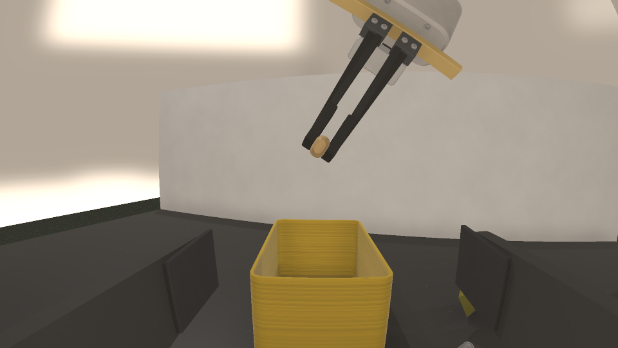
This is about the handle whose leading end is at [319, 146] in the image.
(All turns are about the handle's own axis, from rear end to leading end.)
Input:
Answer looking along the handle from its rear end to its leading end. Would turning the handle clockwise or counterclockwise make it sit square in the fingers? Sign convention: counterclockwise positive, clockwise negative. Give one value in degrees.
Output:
0
